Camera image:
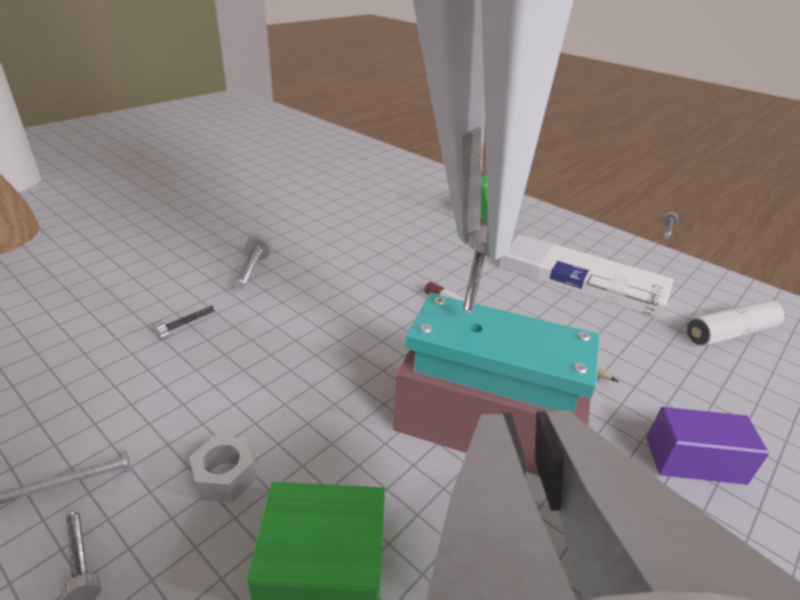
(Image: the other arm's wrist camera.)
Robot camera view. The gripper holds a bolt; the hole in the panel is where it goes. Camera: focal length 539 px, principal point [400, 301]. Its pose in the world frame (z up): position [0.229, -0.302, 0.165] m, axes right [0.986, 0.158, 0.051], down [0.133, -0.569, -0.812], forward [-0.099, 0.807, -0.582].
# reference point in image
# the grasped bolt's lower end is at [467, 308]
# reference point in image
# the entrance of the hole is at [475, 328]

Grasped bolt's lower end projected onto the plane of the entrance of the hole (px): [465, 322]
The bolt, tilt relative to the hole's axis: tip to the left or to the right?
Left
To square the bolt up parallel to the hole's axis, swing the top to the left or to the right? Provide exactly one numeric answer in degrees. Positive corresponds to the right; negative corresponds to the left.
-3
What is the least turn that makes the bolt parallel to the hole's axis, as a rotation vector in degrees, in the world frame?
[4, -3, 0]
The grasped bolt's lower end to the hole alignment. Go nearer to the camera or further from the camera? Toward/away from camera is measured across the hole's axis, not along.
Nearer
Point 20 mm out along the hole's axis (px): [483, 280]
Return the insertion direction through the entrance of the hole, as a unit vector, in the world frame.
[0.00, 0.00, -1.00]
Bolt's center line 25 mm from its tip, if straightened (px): [477, 247]
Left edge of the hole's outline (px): [468, 326]
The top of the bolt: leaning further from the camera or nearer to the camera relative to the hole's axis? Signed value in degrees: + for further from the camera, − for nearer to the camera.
4
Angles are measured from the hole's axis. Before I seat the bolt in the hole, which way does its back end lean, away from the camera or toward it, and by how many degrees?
Away from the camera, by 4 degrees.
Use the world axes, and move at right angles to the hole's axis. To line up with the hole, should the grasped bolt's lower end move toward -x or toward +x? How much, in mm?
+x, 3.6 mm
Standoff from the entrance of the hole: 6.2 mm
